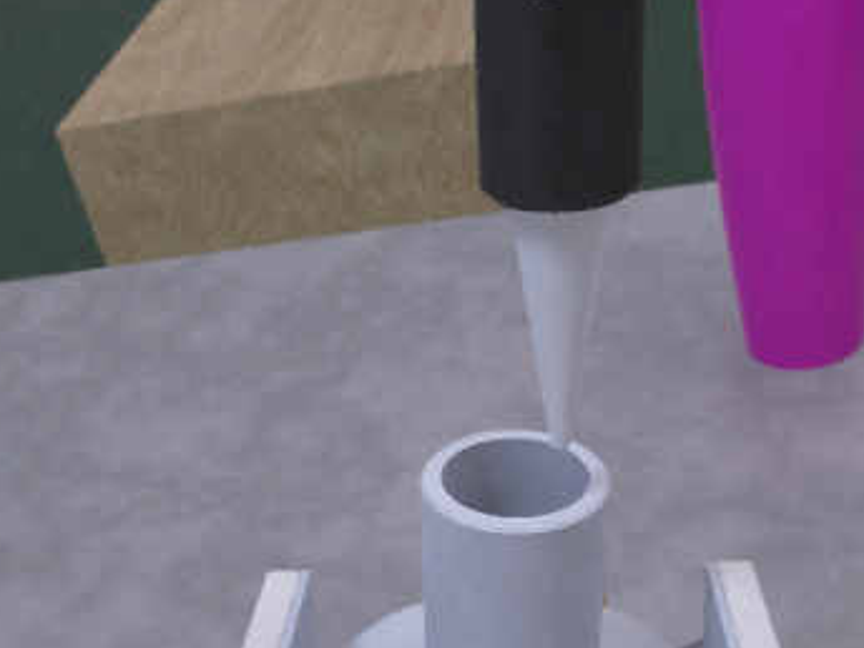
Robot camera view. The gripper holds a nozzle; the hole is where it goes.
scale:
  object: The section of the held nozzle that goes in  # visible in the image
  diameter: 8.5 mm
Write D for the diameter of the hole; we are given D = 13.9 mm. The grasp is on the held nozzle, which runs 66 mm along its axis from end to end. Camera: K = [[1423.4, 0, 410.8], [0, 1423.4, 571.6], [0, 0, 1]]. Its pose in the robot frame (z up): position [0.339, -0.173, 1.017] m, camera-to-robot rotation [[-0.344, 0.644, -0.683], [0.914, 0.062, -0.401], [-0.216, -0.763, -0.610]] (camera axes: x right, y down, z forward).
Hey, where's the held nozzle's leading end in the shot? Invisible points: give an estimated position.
[561, 445]
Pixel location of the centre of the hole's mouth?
[515, 476]
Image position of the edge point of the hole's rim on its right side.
[590, 478]
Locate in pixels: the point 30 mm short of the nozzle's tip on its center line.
[559, 95]
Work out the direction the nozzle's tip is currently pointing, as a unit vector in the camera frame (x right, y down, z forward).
[0.06, 0.86, 0.50]
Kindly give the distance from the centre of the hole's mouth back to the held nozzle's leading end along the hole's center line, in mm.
5.4 mm
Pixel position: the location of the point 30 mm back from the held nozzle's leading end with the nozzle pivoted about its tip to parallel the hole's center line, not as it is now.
[575, 105]
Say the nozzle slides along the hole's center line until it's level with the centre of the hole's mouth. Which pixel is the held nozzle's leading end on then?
[558, 496]
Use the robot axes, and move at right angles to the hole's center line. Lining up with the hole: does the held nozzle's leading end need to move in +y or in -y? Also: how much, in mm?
-y, 4.7 mm
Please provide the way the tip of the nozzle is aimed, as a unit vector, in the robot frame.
[0.19, -0.09, -0.98]
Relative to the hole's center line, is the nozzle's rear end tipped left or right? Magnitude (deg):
left, 2.3 degrees
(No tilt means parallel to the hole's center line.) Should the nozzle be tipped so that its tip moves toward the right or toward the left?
Its tip should move toward the left.
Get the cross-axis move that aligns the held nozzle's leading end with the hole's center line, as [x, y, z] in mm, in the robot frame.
[-2.0, -4.7, 0.6]
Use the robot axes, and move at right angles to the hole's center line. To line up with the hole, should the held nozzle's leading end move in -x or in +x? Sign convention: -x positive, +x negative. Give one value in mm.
2.0
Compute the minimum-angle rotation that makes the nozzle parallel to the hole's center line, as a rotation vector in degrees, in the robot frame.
[-4, 5, -1]
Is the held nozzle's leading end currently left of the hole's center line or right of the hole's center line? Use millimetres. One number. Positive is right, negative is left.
4.0
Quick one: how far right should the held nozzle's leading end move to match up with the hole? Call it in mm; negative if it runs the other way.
-4.0
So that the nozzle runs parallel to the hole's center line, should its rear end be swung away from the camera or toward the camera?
toward
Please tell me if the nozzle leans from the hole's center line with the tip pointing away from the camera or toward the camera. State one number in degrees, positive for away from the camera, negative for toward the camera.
-5.8
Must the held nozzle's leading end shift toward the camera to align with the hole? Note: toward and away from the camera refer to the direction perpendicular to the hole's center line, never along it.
no
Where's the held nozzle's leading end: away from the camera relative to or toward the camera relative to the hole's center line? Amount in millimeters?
toward, 3.2 mm
